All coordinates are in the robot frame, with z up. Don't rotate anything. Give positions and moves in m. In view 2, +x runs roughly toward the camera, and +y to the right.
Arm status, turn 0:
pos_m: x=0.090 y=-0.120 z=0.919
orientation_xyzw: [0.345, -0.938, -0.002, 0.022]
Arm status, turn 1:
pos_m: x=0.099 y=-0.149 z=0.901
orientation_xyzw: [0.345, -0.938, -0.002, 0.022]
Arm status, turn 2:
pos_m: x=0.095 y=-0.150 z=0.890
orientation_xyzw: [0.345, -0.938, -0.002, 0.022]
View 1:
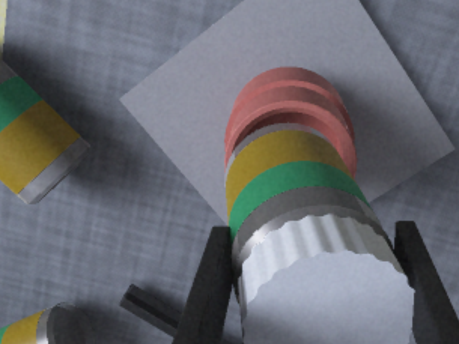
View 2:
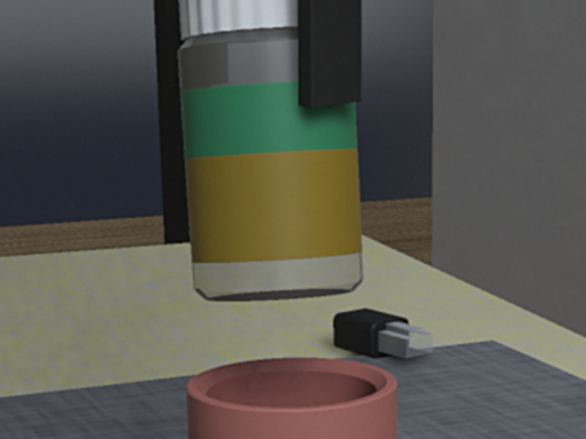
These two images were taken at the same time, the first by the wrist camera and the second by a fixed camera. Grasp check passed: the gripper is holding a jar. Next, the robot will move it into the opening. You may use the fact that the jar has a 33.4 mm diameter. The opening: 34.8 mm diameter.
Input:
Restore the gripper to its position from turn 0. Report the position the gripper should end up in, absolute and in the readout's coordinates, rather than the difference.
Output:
x=0.090 y=-0.120 z=0.919

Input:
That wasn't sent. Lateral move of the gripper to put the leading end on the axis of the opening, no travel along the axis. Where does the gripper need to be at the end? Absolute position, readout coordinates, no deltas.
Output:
x=0.090 y=-0.148 z=0.890
